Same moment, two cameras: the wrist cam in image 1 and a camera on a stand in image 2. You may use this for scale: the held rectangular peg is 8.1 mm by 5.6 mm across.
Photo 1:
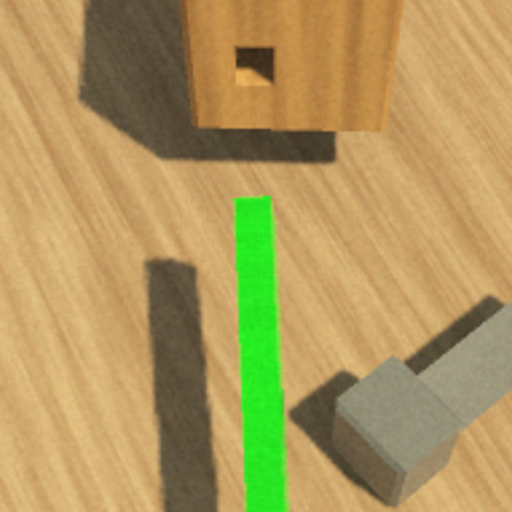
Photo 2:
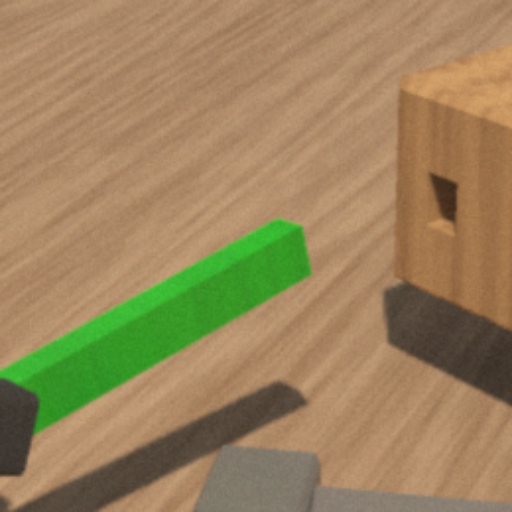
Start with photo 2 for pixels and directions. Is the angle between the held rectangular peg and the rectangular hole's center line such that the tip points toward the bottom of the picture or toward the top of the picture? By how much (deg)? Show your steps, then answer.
Tip at [294, 246]
30 mm back along its center line: [135, 335]
If it were straight, that would be at [127, 304]
The difference has a component of 32.2 px toward the bottom of the picture
At about 7.27 px/mm, that's 32.2 / 7.27 = 4.4 mm
Its back end leans asin(4.4 / 30) = 8° that way, so its tip points toward the top of the picture
Final answer: Up, 8 deg
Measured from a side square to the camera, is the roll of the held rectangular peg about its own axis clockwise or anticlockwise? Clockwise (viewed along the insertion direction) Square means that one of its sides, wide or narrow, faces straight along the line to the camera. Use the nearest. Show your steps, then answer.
Across its tip, its midline runs from [289, 221] to [299, 270]
Square to the camera, that would run from [281, 222] to [308, 270]
So it's rolled about 30° clockwise
Final answer: Clockwise
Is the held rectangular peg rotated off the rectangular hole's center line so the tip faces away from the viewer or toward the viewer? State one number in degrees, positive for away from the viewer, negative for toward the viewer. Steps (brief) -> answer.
If it were straight, the held rectangular peg would be seen about 54° from end-on
It's seen about 57° from end-on
Its back end leans 57 - 54 = 3° away from the viewer, so its tip points toward the viewer
Final answer: -3
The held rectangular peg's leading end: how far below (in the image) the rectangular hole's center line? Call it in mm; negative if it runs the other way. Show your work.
Tip at [294, 246], rectangular hole at [441, 204]
Gap along the axis ≈ 30.0 mm
Pushed straight in, it lands at [442, 195]
Its miss has a component of 8.4 px toward the top of the picture
Scale that way ≈ 6.4 px/mm
Offset = 8.4 / 6.4 = 1.3 mm
Final answer: -1.3
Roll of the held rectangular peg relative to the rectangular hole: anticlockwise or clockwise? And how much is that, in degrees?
Anticlockwise, 6 deg
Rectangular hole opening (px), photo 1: [254, 66]
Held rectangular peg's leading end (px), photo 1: [255, 209]
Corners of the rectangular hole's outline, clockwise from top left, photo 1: [234, 46], [274, 47], [274, 86], [236, 84]
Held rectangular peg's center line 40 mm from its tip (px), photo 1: [265, 457]
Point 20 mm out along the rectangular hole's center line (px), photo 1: [255, 163]
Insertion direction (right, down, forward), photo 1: [-0.05, -0.92, 0.39]
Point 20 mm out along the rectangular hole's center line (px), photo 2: [345, 237]
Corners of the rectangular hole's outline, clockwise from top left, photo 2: [428, 171], [457, 183], [455, 236], [426, 224]
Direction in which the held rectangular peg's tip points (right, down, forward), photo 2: [0.75, -0.45, 0.48]
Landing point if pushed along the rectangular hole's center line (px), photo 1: [254, 60]
